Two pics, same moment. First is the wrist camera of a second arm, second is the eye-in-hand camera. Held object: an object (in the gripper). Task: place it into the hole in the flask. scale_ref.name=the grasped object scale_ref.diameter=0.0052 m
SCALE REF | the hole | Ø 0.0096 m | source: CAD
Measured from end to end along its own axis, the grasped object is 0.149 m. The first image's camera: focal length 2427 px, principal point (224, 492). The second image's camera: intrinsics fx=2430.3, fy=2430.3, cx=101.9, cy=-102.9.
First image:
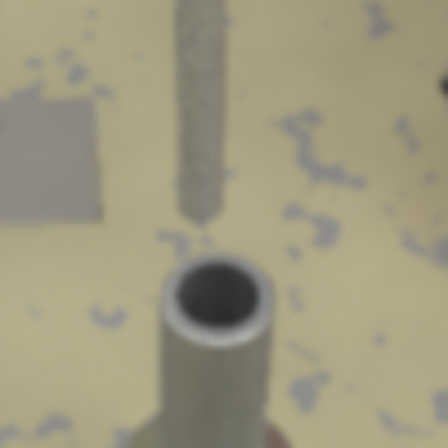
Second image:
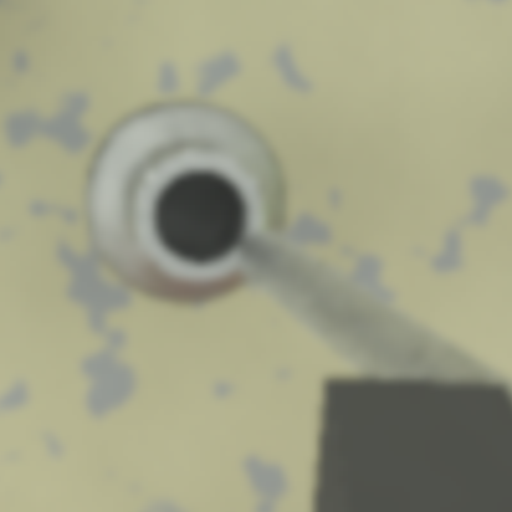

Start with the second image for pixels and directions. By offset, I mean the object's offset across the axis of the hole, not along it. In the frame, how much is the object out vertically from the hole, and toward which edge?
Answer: 3.5 mm, toward the bottom edge
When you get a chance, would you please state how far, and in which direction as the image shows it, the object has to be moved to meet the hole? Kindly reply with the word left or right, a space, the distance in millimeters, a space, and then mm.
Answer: left 5.8 mm
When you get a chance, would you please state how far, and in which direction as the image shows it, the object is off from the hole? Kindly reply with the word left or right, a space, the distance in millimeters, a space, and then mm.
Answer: right 5.8 mm
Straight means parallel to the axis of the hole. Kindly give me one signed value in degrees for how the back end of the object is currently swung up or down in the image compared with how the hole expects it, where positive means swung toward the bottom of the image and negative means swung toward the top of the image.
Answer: +2°
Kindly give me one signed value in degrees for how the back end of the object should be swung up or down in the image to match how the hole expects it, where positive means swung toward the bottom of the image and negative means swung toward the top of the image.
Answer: -2°
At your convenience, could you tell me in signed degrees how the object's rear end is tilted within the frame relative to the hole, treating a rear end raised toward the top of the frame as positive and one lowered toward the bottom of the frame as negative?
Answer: -2°
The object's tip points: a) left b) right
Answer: a
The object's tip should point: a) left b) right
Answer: b
